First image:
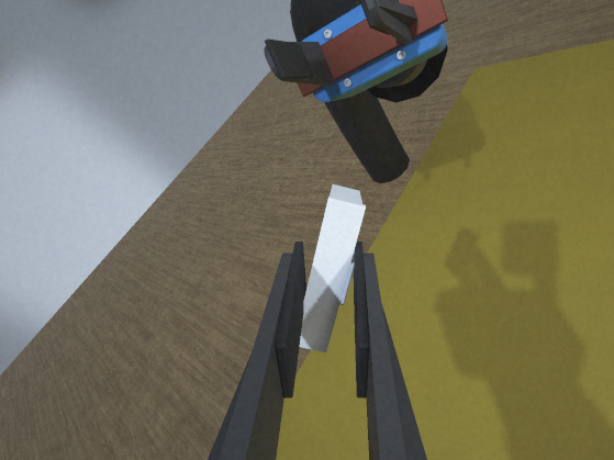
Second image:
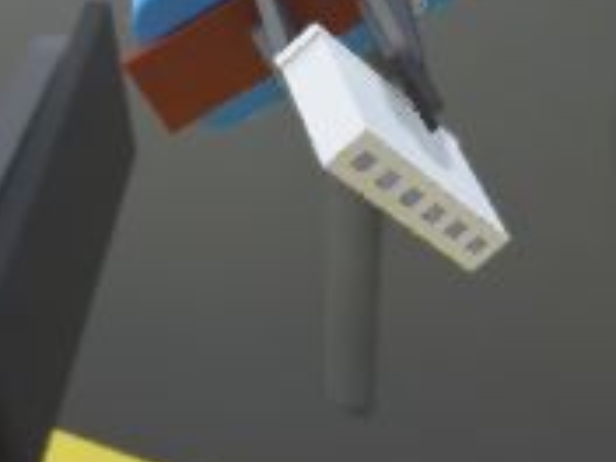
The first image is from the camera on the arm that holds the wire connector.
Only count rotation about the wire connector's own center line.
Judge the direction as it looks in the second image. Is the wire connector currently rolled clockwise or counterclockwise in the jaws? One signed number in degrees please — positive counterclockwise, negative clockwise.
13.9
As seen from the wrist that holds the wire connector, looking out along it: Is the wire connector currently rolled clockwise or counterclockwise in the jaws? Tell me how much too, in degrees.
13.9° clockwise
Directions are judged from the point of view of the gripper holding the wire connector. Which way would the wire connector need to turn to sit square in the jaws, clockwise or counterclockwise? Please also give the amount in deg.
13.9° counterclockwise
